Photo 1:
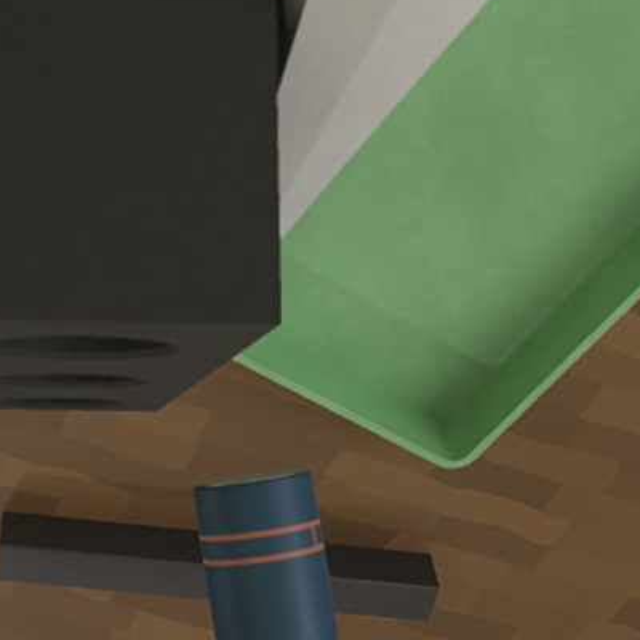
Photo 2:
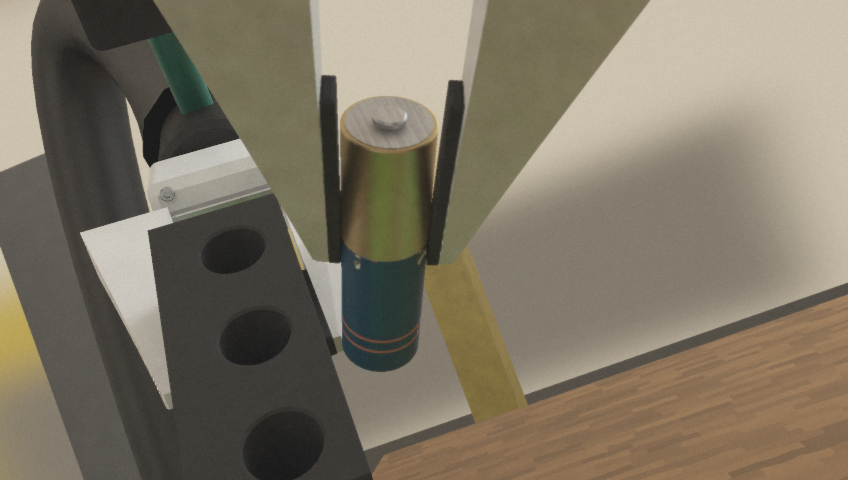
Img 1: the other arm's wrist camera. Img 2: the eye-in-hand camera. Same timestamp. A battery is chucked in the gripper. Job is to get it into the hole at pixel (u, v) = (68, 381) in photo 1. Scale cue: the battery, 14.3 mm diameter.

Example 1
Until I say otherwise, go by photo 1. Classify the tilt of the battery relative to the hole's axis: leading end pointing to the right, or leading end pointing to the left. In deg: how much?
left, 9°
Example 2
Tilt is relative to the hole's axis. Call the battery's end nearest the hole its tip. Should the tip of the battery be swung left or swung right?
It should be swung right.
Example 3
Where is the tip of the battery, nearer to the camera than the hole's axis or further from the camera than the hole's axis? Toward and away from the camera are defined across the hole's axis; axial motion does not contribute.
further
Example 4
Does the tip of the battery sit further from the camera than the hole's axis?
yes
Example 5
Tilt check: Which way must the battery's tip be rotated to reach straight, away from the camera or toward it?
The tip must be rotated 4° away from the camera.
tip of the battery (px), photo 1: (251, 477)
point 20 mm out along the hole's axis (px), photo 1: (66, 580)
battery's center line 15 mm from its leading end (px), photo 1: (271, 605)
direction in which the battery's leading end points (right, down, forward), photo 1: [-0.14, -0.98, 0.13]
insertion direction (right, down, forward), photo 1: [0.01, -0.98, 0.19]
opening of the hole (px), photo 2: (254, 334)
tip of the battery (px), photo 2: (380, 342)
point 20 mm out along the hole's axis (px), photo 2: (228, 267)
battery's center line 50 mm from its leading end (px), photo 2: (389, 121)
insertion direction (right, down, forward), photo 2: [0.10, 0.72, 0.69]
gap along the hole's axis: 0.91 cm
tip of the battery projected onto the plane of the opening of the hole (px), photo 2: (386, 371)
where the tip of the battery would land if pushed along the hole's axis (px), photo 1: (250, 400)
